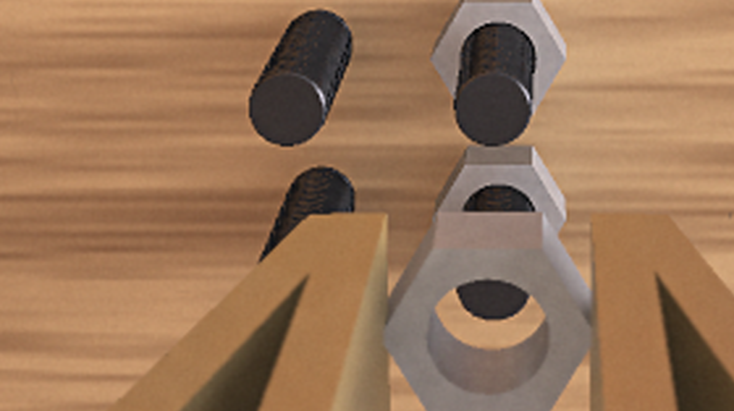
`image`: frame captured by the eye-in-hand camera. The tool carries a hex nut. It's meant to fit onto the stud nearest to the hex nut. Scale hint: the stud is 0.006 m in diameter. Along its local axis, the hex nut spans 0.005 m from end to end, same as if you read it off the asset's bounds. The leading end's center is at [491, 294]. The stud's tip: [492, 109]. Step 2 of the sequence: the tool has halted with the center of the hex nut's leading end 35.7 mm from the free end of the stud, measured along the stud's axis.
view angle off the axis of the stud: 18 deg
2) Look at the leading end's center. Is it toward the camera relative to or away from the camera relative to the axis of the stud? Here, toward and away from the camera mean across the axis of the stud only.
toward
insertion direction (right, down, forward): [0.00, -0.15, 0.99]
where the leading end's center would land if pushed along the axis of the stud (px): [507, 94]
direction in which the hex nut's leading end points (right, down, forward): [0.00, -0.16, 0.99]
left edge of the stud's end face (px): [453, 106]
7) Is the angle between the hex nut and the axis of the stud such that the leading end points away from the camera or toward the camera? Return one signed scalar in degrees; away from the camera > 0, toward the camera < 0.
-1
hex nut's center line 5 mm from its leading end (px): [488, 336]
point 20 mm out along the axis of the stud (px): [482, 208]
